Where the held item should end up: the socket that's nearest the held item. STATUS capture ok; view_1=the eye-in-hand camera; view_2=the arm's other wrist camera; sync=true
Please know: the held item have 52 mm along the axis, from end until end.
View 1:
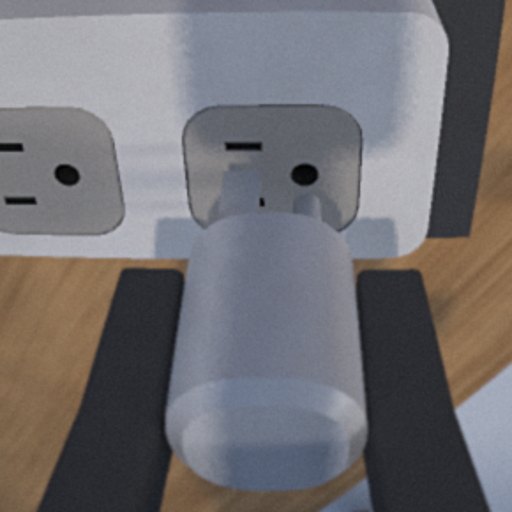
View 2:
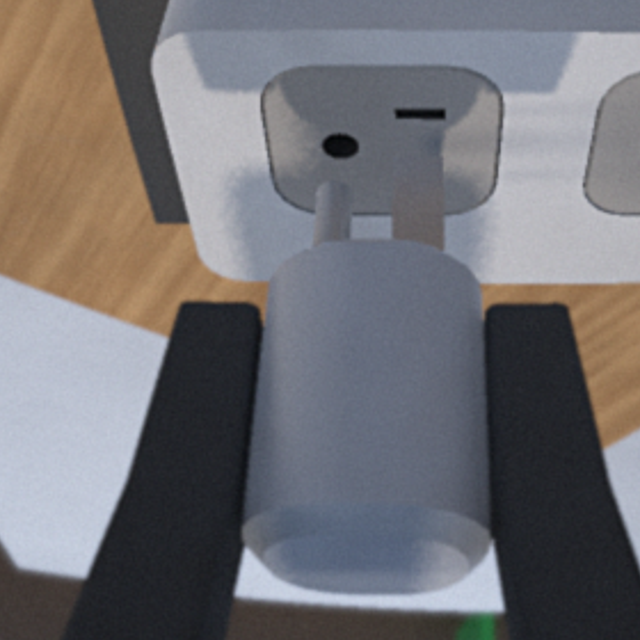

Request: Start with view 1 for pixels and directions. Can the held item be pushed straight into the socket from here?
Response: Yes. It's lined up and straight, so push it straight in.
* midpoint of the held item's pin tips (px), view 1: (273, 202)
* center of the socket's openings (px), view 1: (272, 175)
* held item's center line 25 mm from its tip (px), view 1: (269, 304)
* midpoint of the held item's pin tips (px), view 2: (379, 190)
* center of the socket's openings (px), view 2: (382, 146)
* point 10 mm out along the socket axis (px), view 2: (380, 202)
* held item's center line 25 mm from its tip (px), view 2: (373, 352)
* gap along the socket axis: 8 mm
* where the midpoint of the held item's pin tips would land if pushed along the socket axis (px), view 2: (381, 145)
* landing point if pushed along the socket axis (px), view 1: (273, 175)

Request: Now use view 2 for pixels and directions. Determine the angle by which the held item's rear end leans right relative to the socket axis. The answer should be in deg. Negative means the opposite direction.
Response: 0
